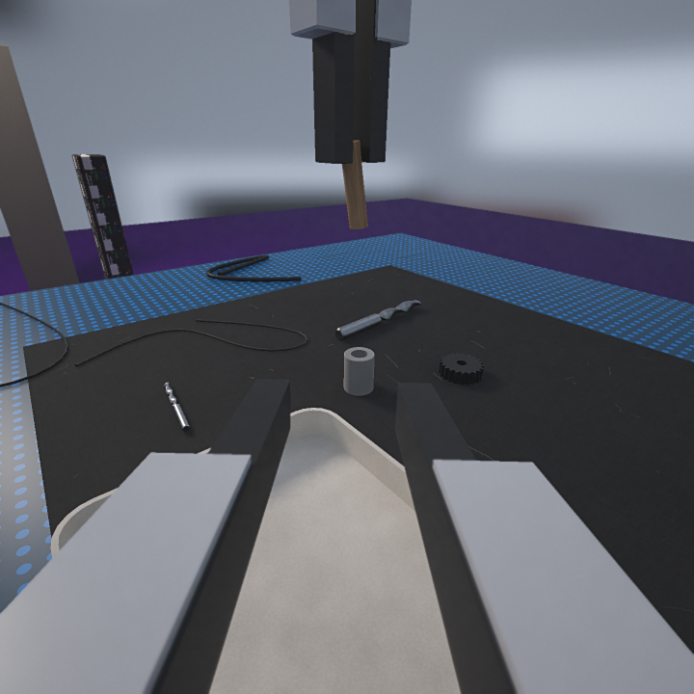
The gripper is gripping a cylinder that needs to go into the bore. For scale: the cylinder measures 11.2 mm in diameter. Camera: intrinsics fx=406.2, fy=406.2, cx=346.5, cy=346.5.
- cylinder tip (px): (358, 226)
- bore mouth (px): (359, 353)
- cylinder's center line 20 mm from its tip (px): (355, 192)
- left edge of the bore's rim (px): (350, 353)
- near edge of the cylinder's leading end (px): (358, 229)
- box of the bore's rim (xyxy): [350, 349, 367, 357]
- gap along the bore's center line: 85.7 mm
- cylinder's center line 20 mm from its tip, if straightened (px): (359, 191)
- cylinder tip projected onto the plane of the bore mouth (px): (356, 351)
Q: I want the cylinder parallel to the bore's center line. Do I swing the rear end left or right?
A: right
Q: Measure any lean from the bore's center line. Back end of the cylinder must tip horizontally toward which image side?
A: Right
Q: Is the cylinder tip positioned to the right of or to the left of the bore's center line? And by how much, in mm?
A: 2.2 mm left
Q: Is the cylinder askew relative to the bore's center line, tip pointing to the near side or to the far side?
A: far side
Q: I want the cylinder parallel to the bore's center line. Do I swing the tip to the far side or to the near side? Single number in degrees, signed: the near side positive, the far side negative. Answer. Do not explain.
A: 6
